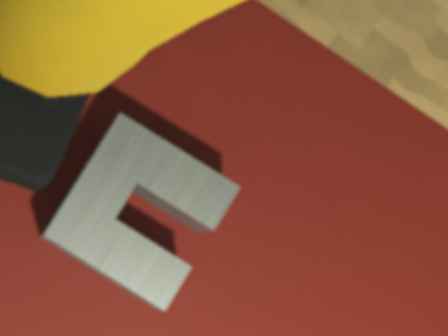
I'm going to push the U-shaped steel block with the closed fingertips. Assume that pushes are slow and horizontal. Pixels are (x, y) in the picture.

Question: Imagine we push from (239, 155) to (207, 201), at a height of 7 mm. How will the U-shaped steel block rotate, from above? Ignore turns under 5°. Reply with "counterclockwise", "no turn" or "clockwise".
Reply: clockwise
